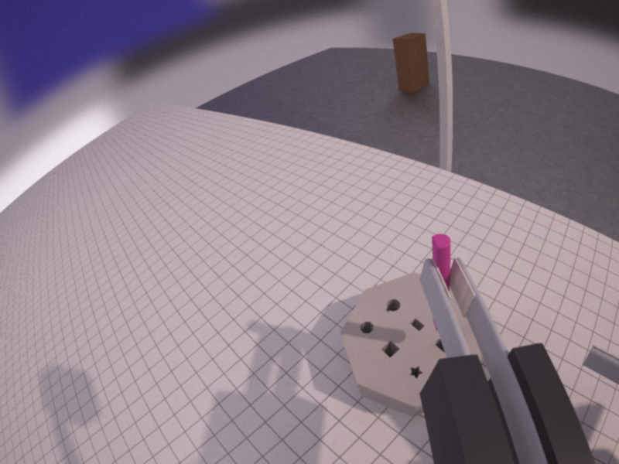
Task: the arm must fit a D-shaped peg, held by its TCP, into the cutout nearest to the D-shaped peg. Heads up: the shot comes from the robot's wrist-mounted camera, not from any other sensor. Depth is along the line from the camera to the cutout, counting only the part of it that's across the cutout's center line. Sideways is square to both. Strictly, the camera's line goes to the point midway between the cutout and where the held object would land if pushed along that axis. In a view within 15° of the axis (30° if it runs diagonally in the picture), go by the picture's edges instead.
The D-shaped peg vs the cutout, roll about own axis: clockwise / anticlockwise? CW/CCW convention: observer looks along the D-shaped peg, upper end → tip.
clockwise
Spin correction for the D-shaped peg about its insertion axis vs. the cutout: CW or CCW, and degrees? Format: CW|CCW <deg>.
CCW 35
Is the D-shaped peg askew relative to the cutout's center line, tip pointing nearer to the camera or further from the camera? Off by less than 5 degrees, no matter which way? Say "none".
none
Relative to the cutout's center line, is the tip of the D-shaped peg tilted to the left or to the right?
right
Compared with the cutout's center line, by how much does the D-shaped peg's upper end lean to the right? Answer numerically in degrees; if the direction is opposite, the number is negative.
-6
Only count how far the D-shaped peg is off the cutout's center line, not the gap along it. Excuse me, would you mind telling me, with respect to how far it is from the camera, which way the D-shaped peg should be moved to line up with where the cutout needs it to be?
Nearer the camera
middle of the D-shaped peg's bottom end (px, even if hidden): (439, 324)
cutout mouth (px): (442, 345)
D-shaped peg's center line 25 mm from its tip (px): (440, 293)
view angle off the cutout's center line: 27 degrees
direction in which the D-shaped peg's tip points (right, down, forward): [0.27, 0.77, 0.57]
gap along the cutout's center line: 17.1 mm
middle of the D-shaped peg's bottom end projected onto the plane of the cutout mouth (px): (435, 339)
